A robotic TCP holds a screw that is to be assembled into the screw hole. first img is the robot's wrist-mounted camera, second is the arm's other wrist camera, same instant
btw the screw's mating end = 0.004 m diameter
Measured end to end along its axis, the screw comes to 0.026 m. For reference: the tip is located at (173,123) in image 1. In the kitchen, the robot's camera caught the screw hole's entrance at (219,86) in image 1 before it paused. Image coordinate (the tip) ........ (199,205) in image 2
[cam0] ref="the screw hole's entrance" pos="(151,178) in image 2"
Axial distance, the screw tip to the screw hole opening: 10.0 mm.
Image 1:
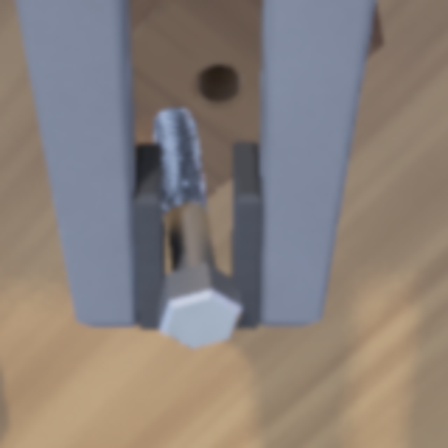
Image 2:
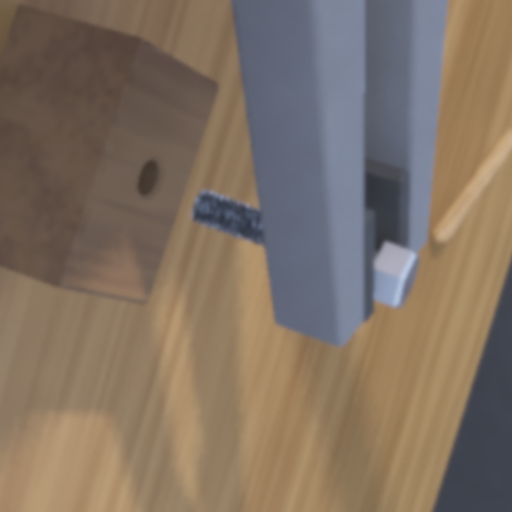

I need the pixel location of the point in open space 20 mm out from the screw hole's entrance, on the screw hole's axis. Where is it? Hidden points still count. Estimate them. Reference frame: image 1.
(222,205)
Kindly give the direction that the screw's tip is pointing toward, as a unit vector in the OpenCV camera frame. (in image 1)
[-0.10, -0.74, 0.67]
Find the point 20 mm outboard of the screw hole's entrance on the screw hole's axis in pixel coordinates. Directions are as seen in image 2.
(296,225)
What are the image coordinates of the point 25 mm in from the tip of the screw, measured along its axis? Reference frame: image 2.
(404,279)
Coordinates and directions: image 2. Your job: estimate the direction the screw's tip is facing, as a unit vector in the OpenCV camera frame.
[-0.92, -0.34, 0.21]
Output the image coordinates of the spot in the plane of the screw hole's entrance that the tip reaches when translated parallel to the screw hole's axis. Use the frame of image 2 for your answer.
(126,181)
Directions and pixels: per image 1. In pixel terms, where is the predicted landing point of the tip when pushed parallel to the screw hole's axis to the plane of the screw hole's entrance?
(174,67)
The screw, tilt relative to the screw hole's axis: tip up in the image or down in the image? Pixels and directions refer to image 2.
Up
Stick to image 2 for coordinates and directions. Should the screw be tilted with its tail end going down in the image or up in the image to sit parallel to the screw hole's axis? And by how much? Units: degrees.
Up, 2°
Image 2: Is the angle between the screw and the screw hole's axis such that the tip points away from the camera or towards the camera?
Towards
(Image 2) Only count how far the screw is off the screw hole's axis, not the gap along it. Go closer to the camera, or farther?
Farther.
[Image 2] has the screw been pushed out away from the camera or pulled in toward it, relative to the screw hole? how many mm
pulled in toward the camera, 4.8 mm
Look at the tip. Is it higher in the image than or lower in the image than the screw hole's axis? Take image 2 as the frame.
Lower
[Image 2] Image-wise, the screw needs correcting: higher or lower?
Higher
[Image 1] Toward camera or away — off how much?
2.3 mm toward the camera.
